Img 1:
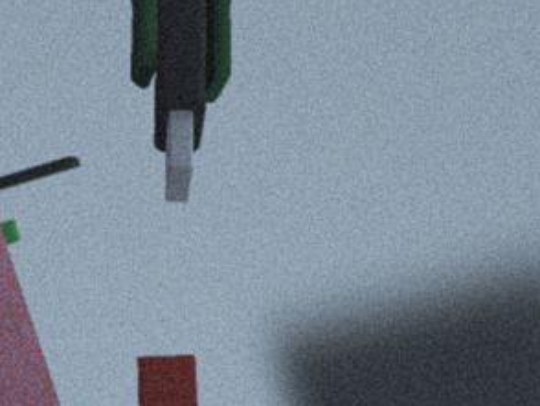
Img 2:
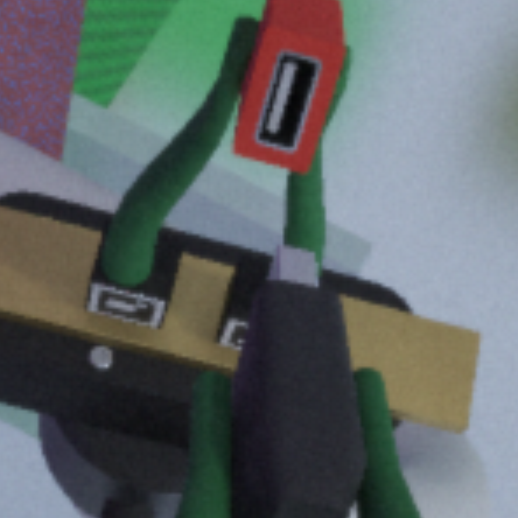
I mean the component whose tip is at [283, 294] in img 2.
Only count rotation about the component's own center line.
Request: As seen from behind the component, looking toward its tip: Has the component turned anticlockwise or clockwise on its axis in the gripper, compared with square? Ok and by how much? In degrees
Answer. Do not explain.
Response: 14 degrees clockwise
